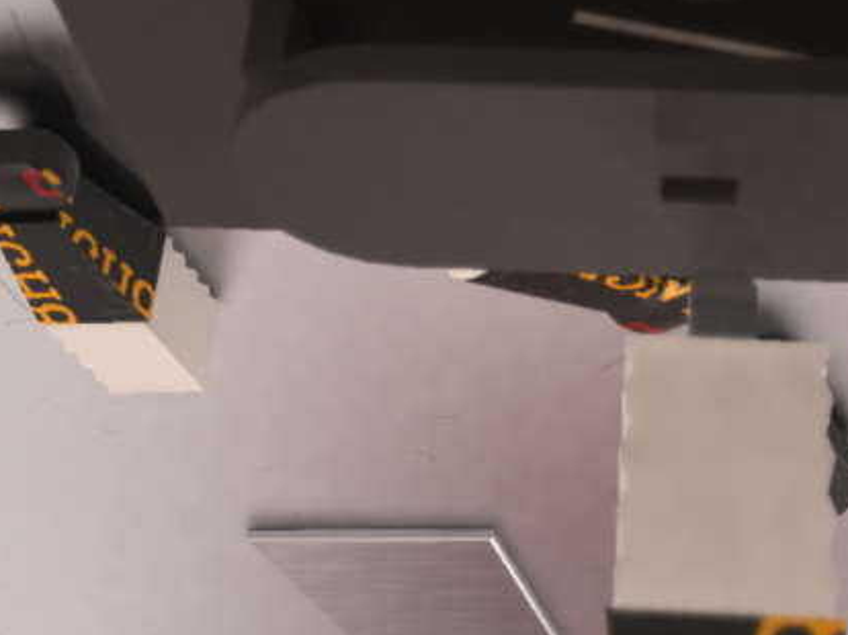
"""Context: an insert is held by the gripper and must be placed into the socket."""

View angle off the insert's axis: 52.6°
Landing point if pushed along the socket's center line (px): x=723, y=220
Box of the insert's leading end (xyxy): [705, 264, 740, 277]
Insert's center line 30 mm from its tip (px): x=720, y=616
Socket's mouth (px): x=698, y=190

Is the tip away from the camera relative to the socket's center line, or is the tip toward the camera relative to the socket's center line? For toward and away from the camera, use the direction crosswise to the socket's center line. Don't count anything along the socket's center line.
Away

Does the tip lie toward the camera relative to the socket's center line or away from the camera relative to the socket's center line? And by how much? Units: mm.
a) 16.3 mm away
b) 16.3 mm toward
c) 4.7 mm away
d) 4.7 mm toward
c
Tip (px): x=723, y=270
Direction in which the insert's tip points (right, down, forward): [0.06, -0.81, 0.58]

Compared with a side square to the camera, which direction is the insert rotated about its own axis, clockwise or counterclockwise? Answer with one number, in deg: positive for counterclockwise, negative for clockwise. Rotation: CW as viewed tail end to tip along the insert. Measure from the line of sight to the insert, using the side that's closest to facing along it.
-3.2
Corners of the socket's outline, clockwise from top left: x=661, y=176, x=738, y=179, x=734, y=203, x=660, y=201

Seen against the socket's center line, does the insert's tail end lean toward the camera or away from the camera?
Toward

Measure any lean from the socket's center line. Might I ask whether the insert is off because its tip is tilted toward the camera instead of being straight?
No
